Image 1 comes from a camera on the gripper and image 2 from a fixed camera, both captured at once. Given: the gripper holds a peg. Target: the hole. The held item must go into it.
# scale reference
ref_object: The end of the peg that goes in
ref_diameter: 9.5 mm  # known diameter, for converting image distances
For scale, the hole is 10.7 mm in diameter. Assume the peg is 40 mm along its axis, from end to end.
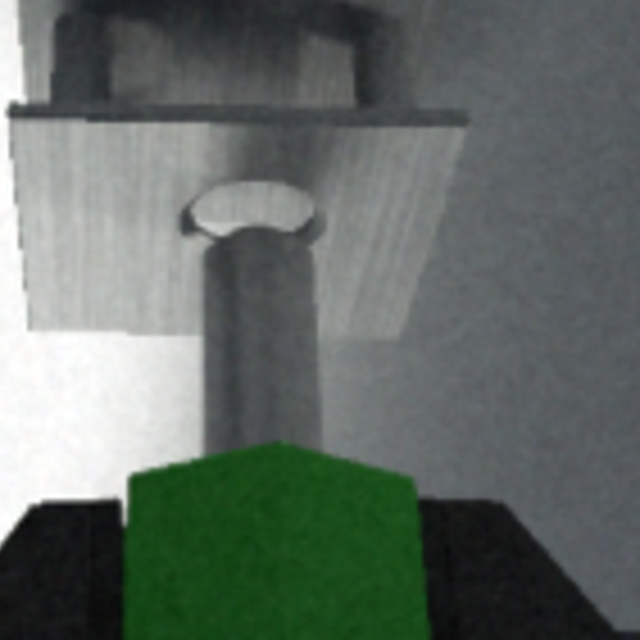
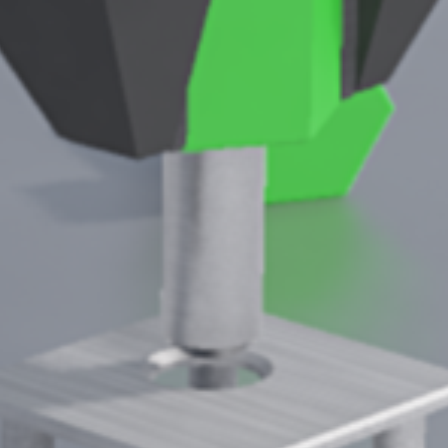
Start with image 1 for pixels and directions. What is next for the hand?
It's lined up and straight, so push it straight in.
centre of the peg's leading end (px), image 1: (257, 243)
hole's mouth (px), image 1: (253, 222)
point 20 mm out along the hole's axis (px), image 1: (259, 437)
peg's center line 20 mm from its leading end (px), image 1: (263, 462)
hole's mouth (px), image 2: (207, 368)
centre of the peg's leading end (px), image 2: (211, 348)
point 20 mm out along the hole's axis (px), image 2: (210, 172)
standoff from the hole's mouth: 2.0 mm
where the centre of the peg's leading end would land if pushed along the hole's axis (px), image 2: (211, 367)
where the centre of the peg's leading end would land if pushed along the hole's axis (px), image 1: (256, 224)
